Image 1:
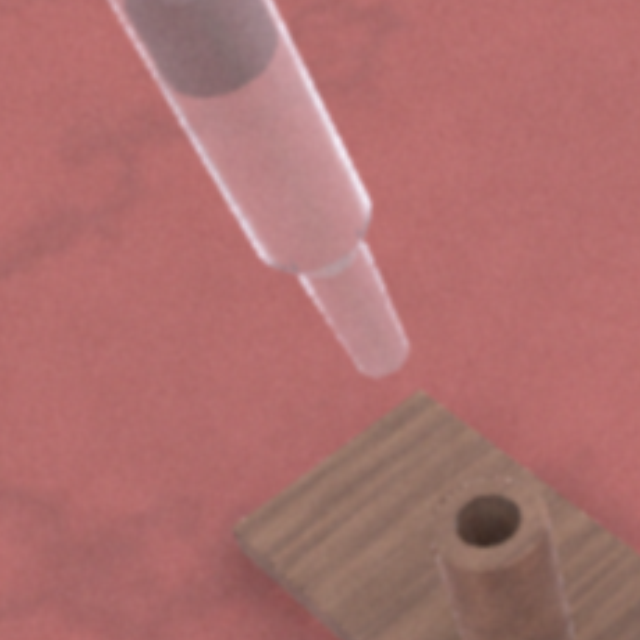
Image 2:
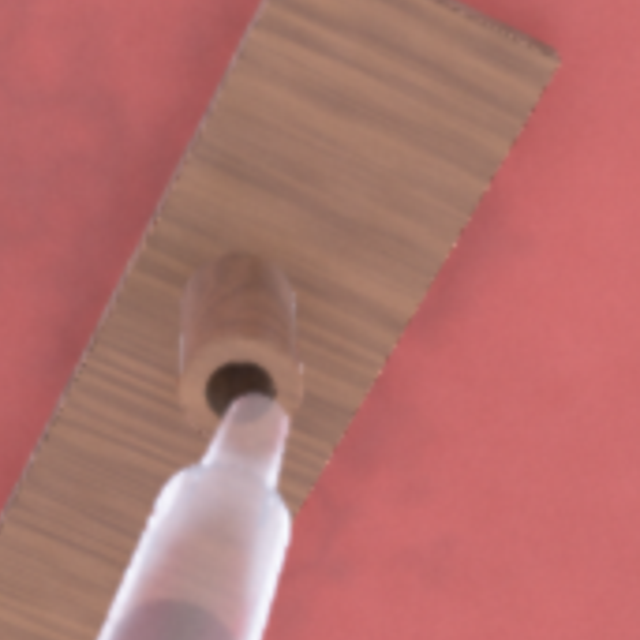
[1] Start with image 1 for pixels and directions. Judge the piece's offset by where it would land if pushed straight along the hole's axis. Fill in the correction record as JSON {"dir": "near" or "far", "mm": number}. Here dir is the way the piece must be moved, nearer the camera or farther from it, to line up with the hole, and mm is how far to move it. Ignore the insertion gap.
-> {"dir": "near", "mm": 4.7}
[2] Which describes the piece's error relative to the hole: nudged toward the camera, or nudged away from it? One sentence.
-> It's nudged away from the camera.
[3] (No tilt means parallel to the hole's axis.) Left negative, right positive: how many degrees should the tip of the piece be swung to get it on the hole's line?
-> -7°
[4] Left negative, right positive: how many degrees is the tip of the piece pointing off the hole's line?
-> 7°
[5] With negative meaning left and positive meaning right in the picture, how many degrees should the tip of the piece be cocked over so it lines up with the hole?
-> -7°
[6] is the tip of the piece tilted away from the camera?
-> yes
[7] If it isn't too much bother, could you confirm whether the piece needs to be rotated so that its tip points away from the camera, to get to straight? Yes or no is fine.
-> No
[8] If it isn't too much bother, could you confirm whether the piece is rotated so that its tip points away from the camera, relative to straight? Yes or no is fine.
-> Yes
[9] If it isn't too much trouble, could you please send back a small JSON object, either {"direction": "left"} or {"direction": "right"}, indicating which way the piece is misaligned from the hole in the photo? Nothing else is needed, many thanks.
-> {"direction": "left"}
